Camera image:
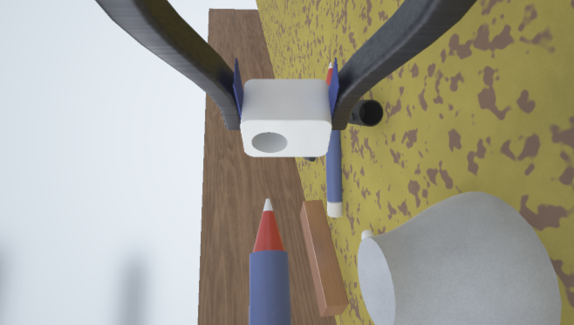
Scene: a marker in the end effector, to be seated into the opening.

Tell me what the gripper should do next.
Tilt the marker's back end 3 deg to the left and 6 deg nearer to the camera, pivoting on its leading end. Shift the marker 10.1 mm nearer to the camera. Then guide it straight in.
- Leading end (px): (267, 199)
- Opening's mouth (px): (269, 142)
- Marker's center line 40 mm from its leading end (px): (270, 308)
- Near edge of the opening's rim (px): (269, 132)
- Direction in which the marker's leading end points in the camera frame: [-0.05, -0.87, 0.49]
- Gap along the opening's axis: 21.2 mm
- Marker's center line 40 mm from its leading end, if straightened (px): (264, 306)
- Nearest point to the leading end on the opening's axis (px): (267, 187)
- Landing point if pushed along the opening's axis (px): (269, 155)
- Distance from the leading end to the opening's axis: 10.1 mm
